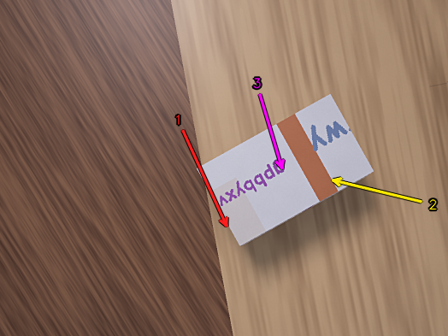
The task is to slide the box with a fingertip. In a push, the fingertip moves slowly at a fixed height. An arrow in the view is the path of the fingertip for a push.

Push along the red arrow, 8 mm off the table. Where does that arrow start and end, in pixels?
From (183, 130) to (226, 225)

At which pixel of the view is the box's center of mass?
(284, 173)

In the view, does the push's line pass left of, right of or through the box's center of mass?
Left of it

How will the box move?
It slides, and turns counterclockwise by about 40° (seen from above).
